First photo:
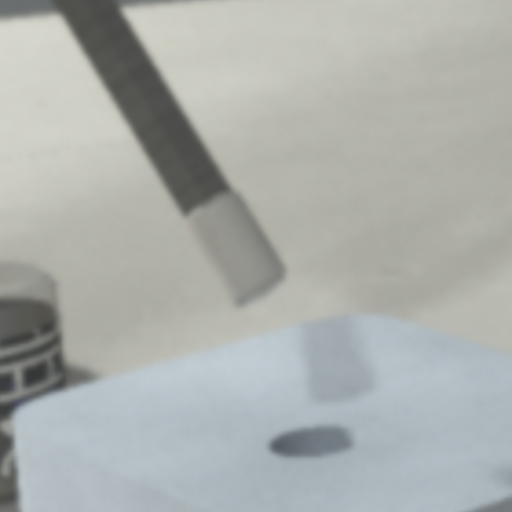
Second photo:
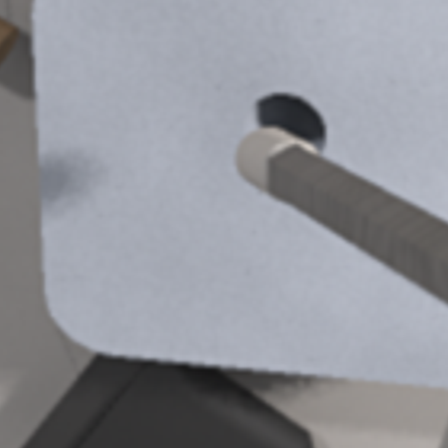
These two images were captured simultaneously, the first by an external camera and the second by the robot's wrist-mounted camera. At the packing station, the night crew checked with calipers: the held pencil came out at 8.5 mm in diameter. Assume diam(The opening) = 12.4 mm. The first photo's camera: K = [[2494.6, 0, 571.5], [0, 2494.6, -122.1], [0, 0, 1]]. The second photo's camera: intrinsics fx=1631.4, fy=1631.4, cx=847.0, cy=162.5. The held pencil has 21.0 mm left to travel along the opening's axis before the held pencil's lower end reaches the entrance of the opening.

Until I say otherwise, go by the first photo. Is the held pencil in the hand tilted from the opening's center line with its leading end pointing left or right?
right
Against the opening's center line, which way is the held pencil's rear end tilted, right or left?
left
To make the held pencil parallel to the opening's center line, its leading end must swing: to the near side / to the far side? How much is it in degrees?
22° to the far side
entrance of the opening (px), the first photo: (314, 441)
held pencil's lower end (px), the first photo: (263, 293)
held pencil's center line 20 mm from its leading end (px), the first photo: (186, 168)
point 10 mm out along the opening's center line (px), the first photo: (308, 370)
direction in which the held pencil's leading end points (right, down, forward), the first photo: [0.54, 0.82, -0.17]
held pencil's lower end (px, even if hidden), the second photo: (264, 156)
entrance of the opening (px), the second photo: (285, 131)
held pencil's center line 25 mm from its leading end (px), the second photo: (319, 187)
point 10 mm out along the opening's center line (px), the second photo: (266, 154)
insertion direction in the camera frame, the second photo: [-0.03, -0.36, 0.93]
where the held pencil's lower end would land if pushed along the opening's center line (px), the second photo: (306, 107)
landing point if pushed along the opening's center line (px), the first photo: (276, 445)
